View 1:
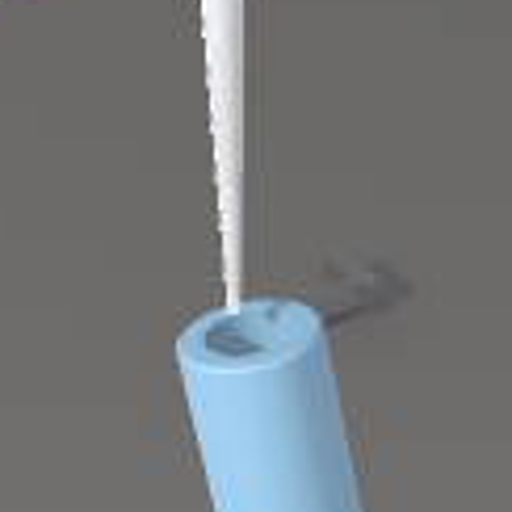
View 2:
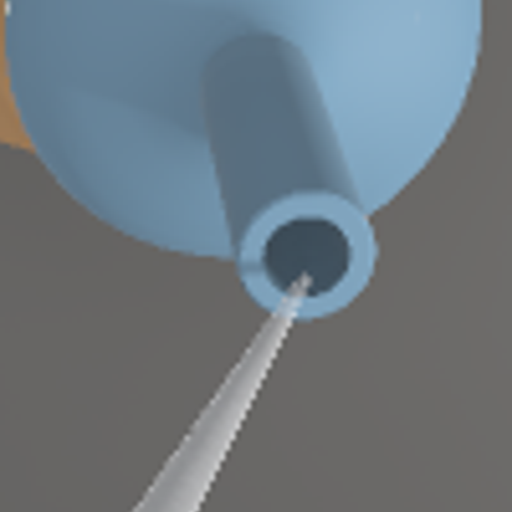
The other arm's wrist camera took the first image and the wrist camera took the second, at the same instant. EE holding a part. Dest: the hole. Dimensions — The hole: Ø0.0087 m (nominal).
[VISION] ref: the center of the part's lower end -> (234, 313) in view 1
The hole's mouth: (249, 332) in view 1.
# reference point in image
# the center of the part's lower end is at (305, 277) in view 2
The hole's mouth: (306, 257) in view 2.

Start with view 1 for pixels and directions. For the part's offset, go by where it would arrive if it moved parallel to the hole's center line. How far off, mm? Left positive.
1 mm
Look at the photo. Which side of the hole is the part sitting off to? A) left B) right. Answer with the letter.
A
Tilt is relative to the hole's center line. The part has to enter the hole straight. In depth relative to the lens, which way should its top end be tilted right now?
Toward the lens
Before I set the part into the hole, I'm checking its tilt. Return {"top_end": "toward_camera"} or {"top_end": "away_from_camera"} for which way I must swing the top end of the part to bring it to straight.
{"top_end": "toward_camera"}
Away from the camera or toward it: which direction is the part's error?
Away from the camera.
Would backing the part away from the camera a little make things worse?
Yes
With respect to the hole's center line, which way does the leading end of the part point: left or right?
left
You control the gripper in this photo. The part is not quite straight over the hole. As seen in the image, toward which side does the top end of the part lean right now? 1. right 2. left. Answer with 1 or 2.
1
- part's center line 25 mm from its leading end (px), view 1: (222, 38)
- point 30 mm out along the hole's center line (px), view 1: (181, 26)
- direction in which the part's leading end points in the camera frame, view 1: [0.01, 0.98, 0.19]
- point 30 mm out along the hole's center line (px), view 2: (342, 381)
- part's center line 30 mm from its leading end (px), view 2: (211, 437)
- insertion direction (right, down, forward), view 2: [0.06, -0.48, 0.88]
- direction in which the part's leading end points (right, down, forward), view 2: [0.42, -0.57, 0.71]
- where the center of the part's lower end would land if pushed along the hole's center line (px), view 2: (304, 271)
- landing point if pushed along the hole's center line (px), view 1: (238, 329)
